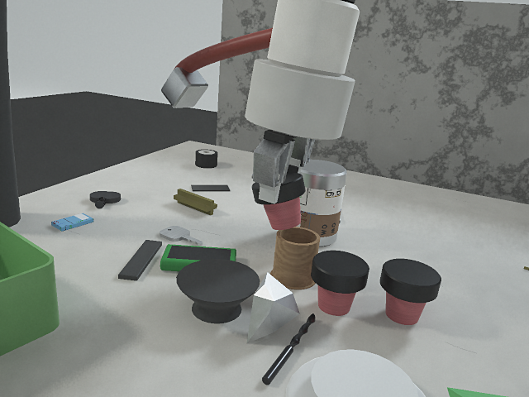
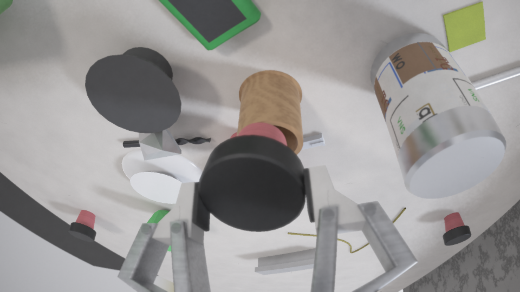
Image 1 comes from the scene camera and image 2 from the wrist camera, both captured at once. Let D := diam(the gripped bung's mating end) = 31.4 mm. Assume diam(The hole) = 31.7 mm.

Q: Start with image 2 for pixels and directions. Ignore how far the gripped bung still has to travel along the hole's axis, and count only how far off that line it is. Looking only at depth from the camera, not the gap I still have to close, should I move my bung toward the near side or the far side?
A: Toward the far side.

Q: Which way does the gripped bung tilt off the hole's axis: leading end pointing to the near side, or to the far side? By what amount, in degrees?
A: far side, 17°

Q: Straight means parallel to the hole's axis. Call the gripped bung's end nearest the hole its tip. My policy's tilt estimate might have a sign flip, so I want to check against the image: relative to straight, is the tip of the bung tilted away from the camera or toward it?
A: The tip is tilted away from the camera.

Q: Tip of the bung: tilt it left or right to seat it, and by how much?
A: Left by 5°

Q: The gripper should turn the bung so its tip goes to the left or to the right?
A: So the tip goes to the left.

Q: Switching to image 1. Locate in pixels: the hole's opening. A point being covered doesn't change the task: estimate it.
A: (298, 235)

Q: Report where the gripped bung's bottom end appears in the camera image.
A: (286, 224)

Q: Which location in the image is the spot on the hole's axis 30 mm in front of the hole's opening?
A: (302, 203)

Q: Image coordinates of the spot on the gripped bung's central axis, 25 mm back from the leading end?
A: (280, 197)

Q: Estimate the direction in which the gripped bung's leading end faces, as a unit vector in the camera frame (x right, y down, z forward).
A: [0.21, 0.94, 0.25]

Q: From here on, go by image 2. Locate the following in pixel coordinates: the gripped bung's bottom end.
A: (261, 144)

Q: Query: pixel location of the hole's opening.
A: (269, 144)

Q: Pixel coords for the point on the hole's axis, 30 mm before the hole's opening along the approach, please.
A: (269, 190)

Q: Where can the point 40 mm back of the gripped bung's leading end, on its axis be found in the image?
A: (250, 199)

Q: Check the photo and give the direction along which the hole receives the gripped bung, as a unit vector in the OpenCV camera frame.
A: [0.03, -0.78, 0.62]

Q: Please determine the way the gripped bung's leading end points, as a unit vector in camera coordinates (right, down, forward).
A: [0.11, -0.56, 0.82]

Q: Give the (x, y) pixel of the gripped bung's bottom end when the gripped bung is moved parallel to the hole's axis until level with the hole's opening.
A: (261, 131)

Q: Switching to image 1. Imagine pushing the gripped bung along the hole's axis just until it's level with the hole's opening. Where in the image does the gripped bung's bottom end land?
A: (285, 233)
